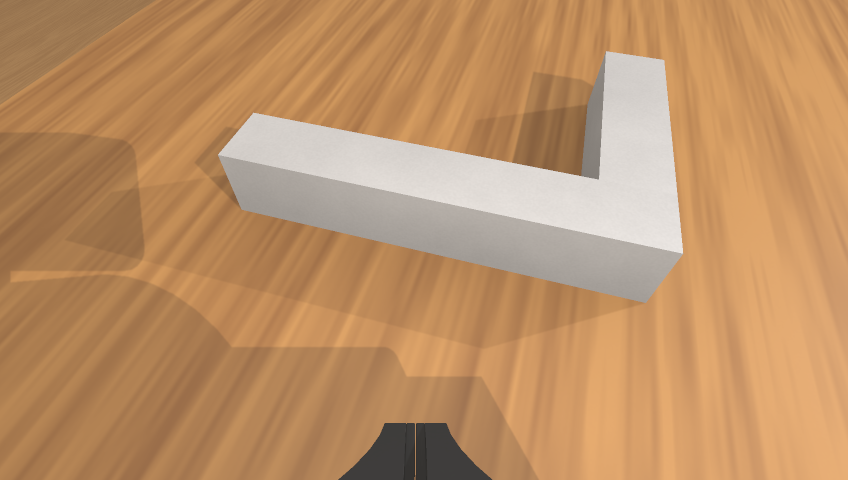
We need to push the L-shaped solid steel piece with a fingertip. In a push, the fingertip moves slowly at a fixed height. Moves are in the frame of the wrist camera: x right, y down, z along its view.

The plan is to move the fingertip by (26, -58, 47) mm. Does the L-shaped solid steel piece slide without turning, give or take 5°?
Yes.

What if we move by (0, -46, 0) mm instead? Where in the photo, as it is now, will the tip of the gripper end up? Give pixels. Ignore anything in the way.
(415, 225)

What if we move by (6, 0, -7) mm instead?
(442, 456)
